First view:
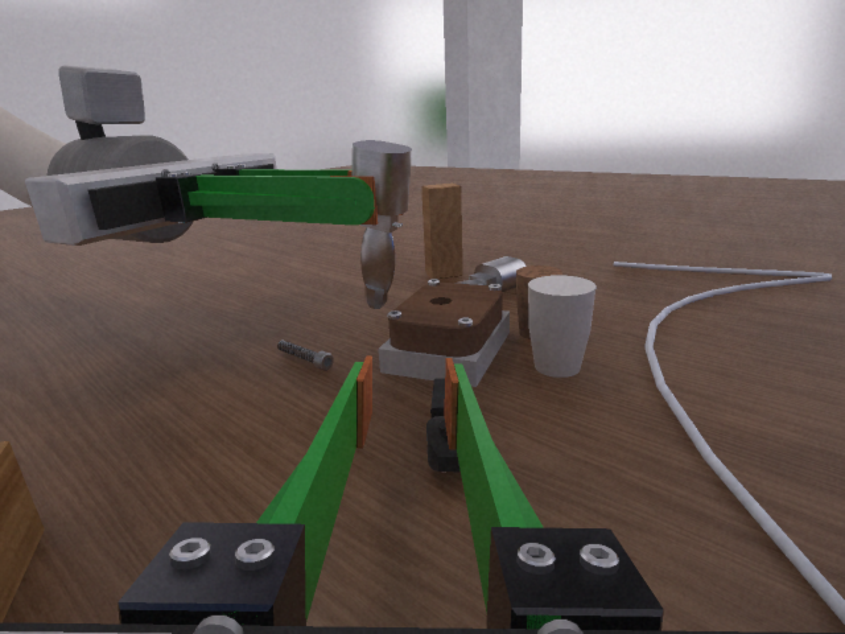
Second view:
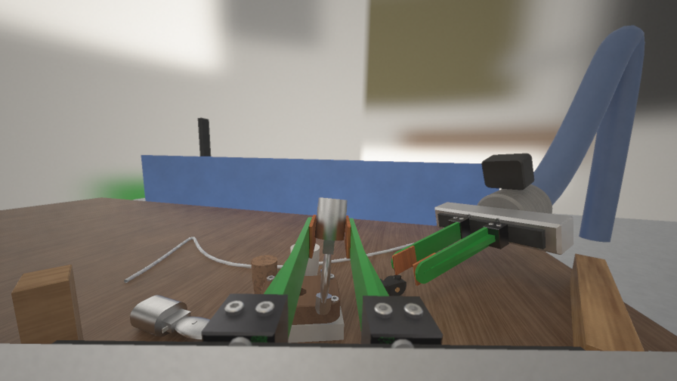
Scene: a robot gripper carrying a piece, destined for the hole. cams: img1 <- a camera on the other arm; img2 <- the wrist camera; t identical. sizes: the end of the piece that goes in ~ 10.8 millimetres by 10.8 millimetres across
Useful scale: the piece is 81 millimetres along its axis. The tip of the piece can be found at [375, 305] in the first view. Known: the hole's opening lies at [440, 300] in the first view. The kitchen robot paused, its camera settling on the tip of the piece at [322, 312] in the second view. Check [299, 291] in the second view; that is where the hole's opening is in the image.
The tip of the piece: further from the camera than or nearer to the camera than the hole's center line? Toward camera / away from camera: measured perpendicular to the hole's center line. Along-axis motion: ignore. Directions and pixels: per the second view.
nearer

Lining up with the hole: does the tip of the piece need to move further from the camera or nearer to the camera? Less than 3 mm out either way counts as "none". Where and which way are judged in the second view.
further

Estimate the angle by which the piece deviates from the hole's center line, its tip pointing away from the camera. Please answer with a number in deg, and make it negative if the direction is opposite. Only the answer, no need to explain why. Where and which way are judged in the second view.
-10

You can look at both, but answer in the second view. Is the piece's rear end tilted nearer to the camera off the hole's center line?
no

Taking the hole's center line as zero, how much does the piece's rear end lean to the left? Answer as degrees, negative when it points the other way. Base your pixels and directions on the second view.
-5

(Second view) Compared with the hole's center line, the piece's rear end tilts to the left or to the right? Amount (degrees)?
right, 5°

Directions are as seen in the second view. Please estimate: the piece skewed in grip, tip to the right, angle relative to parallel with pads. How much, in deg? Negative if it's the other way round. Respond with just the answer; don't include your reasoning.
-4
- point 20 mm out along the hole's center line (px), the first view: [439, 264]
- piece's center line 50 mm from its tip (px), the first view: [379, 213]
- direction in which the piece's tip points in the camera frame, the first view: [-0.08, 0.86, 0.50]
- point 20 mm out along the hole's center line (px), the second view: [299, 268]
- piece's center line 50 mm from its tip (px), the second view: [329, 241]
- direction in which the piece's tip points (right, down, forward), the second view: [-0.09, 1.00, -0.03]
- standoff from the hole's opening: 0.9 mm
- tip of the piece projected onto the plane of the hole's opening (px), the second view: [322, 313]
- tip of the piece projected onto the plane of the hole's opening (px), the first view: [375, 307]

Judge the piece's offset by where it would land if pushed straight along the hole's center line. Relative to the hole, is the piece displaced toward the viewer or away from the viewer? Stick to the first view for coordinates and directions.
Toward the viewer

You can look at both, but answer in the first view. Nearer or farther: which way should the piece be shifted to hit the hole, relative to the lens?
Farther
